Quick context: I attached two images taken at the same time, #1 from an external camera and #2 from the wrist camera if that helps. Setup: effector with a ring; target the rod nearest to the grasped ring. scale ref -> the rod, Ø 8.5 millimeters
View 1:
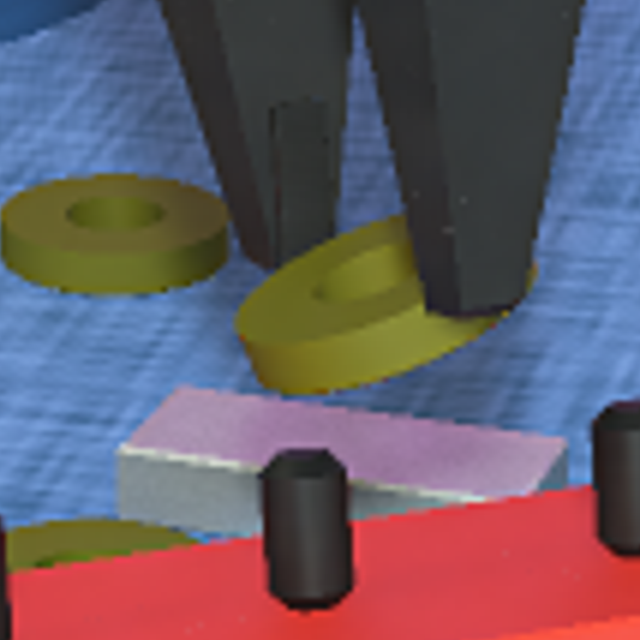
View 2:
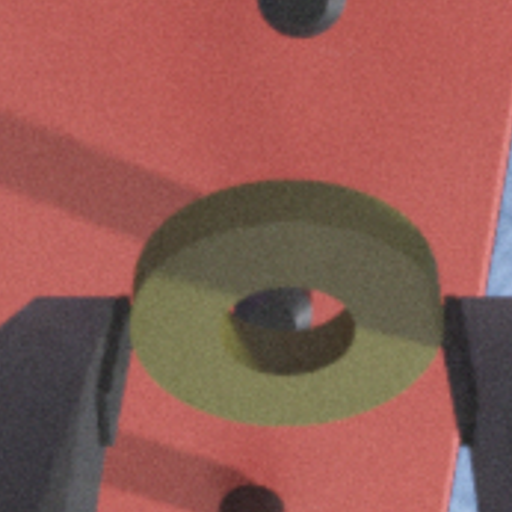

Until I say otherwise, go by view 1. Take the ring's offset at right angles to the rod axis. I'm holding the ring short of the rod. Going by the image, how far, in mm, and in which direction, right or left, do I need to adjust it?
10 mm, left

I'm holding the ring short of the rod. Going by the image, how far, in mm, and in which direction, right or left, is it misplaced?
10 mm, right

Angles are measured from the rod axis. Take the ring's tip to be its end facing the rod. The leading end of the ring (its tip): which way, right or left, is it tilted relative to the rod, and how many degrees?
Right, 17°

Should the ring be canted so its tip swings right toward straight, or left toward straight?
Left

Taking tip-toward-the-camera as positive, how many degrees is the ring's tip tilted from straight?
-10 degrees

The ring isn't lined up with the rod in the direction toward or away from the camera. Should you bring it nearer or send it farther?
Nearer
